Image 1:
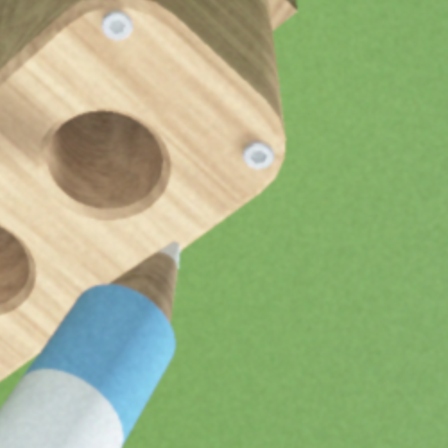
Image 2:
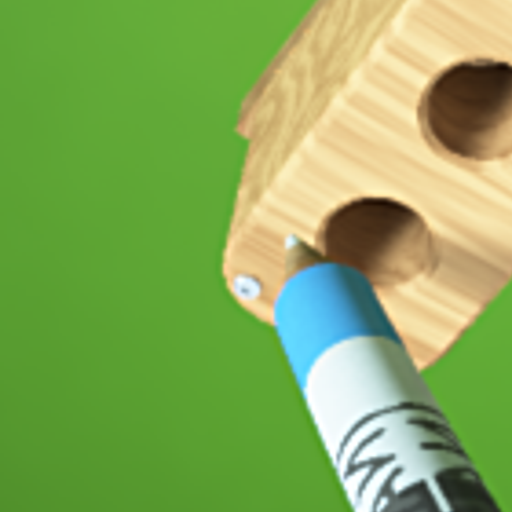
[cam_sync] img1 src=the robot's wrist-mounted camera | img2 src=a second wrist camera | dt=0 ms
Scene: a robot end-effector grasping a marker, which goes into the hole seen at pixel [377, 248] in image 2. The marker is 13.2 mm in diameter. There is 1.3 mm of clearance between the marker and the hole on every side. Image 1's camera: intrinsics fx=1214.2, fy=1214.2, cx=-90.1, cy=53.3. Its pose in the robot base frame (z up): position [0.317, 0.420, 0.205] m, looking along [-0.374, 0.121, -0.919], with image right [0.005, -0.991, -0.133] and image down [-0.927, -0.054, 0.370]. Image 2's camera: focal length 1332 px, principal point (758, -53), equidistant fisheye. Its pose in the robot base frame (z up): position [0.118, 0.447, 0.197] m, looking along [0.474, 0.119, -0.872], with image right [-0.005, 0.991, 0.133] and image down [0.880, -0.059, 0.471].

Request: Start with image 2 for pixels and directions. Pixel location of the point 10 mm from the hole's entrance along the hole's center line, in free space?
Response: (375, 290)
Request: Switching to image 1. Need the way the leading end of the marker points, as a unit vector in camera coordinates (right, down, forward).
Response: [0.51, -0.44, 0.74]
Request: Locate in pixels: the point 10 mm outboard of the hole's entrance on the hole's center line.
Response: (98, 205)
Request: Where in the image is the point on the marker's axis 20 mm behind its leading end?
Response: (118, 336)
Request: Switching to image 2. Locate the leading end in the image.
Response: (292, 238)
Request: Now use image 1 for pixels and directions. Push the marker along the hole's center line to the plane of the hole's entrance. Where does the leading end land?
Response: (176, 218)
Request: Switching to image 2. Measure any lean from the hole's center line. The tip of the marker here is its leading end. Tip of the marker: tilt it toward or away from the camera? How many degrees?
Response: Toward, 8°
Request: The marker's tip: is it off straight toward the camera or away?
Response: Away, by 8°.
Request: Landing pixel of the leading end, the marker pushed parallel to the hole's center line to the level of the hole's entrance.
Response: (296, 211)
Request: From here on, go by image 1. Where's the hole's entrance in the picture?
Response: (103, 165)
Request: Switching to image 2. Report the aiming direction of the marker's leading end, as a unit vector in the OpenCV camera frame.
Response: [-0.51, -0.29, 0.81]
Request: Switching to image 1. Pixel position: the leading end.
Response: (175, 245)
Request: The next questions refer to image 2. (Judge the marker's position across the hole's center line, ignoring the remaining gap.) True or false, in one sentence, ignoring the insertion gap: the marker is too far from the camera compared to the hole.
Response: False, it is not too far from the camera.
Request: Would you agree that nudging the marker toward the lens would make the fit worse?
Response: Yes
